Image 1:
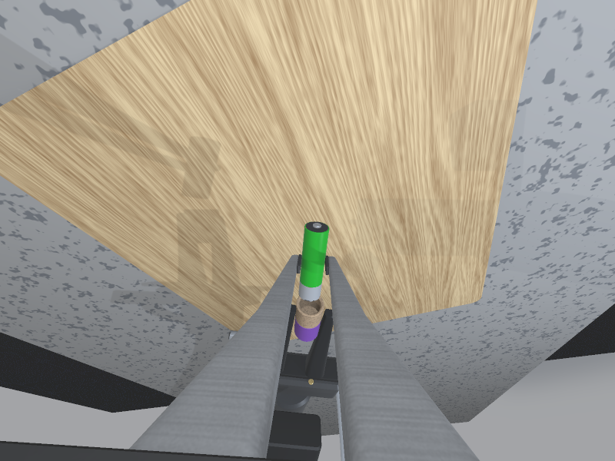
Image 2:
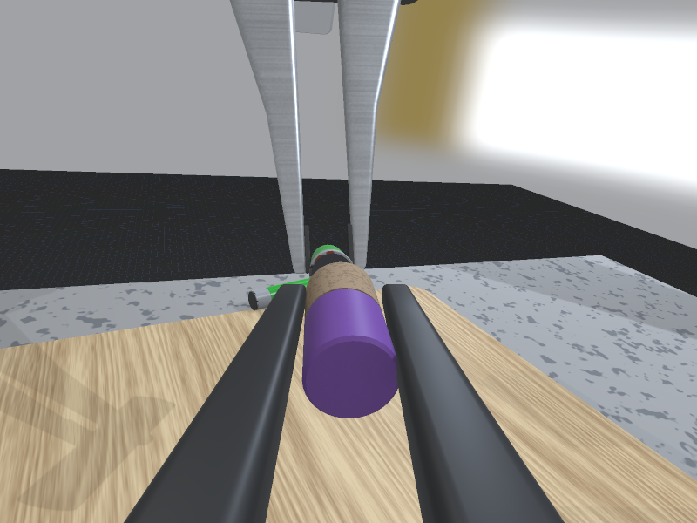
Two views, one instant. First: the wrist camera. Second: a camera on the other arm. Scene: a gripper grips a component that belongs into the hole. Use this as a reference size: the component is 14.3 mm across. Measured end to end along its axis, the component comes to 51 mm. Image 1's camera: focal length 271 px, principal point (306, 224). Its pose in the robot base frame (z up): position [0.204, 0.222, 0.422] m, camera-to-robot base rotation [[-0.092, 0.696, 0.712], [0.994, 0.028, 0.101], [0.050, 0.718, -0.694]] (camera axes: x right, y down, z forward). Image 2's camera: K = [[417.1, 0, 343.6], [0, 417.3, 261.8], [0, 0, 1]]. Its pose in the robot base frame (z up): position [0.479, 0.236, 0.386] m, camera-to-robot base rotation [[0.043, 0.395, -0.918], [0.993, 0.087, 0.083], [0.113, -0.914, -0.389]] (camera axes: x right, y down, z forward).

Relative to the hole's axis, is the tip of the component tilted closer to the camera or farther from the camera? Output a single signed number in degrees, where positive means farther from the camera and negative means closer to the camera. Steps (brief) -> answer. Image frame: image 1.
Tip at (309, 294)
50 mm back along its center line: (317, 226)
If it were straight, that would be at (316, 242)
The difference has a component of 17.8 px farther from the camera
At about 1.28 px/mm, that's 17.8 / 1.28 = 13.9 mm
Its rear end leans asin(13.9 / 50) = 16° that way, so its tip points closer to the camera
So: -16
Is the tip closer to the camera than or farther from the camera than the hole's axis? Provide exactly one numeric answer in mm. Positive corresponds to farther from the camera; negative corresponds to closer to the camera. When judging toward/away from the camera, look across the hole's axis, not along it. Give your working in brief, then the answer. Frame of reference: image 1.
Image 1: tip at (309, 294), hole at (310, 303)
Image 2: tip at (332, 274), hole at (339, 293)
Let g be the gap along the axis, d the offset away from image 1's camera, and s the offset to the right in image 1
s ≈ -1.5 mm
In image 1 it looks 5.7 mm out along the axis: 0.51 g + 0.86 d + 0.01 s = 5.7
In image 2 it looks 6.3 mm out along the axis: 0.43 g - 0.9 d - 0.04 s = 6.3
Solving: g = 12.7 mm, d = -0.9 mm
So: -0.9
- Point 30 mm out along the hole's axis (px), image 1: (314, 277)
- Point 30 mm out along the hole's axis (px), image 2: (334, 256)
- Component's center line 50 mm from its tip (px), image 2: (327, 261)
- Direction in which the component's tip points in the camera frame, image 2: [0.07, 0.08, -0.99]
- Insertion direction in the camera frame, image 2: [0.07, 0.36, -0.93]
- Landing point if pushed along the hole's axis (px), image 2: (334, 291)
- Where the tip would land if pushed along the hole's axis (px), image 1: (308, 304)
